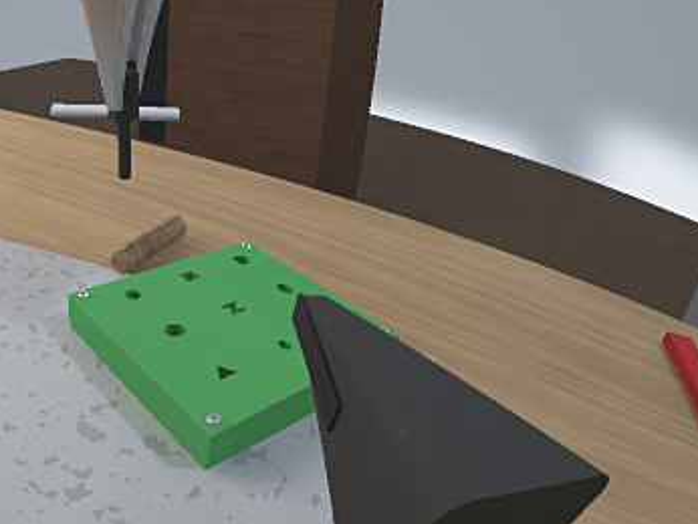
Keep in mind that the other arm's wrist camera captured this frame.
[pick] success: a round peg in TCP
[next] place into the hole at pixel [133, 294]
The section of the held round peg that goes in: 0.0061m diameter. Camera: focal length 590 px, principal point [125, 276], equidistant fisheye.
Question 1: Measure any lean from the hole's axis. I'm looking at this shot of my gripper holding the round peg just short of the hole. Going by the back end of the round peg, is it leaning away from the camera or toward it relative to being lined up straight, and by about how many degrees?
Toward the camera, 5°

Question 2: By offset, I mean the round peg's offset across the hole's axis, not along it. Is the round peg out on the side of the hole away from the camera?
Yes

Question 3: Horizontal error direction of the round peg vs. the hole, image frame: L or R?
L
